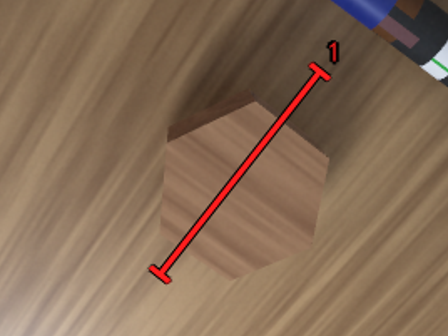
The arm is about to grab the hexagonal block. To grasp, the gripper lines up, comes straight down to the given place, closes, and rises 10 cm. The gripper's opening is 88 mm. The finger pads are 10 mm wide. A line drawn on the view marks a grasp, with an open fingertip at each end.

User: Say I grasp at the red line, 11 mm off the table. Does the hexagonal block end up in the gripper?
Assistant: Yes.
